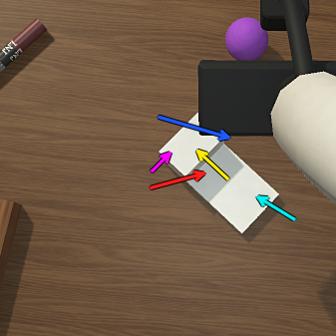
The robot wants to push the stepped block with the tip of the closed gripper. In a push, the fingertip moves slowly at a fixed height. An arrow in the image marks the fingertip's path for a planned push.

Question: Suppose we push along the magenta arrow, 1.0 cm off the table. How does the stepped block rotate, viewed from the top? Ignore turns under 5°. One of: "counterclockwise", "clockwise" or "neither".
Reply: clockwise
